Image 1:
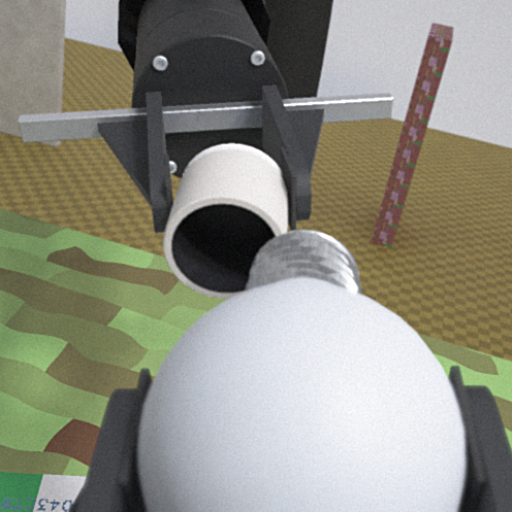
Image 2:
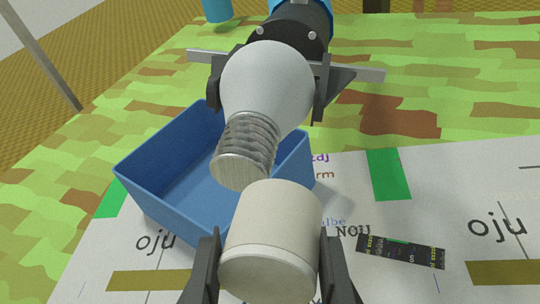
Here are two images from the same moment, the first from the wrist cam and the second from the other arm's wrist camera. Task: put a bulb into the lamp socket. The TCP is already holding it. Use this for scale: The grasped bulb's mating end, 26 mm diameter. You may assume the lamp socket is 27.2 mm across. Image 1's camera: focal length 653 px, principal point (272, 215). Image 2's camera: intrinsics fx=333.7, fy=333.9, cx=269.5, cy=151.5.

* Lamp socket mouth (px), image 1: (224, 250)
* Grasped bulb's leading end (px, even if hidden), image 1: (303, 277)
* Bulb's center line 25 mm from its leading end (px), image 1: (302, 334)
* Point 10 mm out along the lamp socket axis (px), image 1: (221, 273)
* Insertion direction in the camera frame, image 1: [0.02, -0.51, 0.86]
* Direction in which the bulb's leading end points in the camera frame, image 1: [0.06, -0.36, 0.93]
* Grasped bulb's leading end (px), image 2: (238, 176)
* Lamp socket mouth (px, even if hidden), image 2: (280, 208)
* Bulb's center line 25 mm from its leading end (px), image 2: (252, 133)
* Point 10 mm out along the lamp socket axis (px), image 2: (284, 188)
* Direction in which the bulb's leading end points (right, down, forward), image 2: [-0.21, 0.75, -0.63]
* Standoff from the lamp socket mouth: 12.6 mm
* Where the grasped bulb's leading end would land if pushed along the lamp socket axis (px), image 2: (229, 199)
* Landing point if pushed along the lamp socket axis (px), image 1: (302, 247)
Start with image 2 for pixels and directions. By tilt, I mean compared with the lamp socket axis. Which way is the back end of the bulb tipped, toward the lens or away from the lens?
Toward the lens
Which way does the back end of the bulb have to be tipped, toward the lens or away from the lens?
Away from the lens
